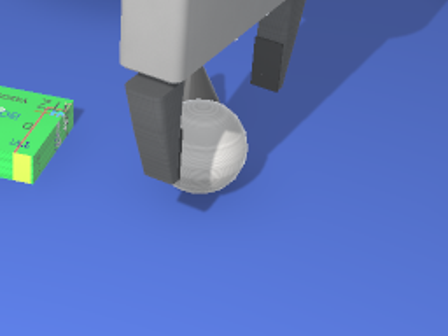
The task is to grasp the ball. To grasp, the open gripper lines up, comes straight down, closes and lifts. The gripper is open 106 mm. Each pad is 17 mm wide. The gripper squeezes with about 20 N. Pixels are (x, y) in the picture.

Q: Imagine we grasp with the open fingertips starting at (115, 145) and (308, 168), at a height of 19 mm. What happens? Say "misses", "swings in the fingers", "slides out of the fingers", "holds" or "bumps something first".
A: holds
